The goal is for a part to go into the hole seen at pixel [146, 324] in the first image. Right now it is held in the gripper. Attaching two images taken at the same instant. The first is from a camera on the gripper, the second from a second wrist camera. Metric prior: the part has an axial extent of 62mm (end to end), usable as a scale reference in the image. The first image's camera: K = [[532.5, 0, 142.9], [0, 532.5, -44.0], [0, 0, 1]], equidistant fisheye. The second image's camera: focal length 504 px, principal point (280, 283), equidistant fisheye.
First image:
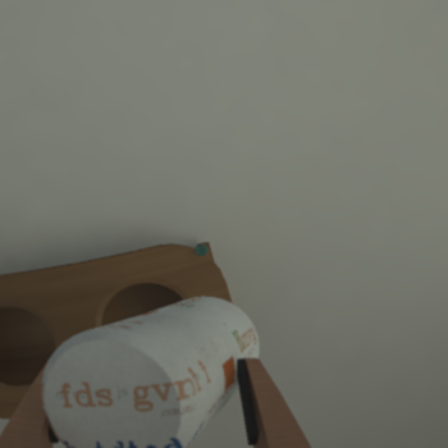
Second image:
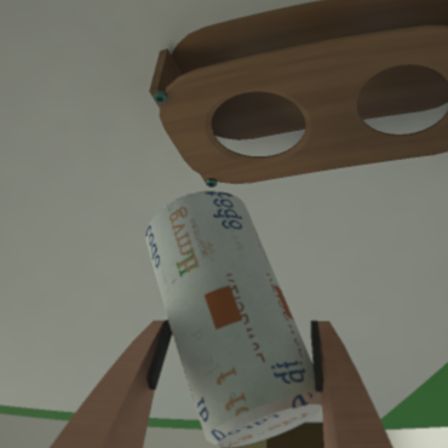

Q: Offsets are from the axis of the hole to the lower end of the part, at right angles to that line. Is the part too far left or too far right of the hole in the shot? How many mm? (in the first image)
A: Right, 17.4 mm
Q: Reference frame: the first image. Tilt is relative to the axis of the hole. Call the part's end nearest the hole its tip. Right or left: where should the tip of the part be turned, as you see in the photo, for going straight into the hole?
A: left
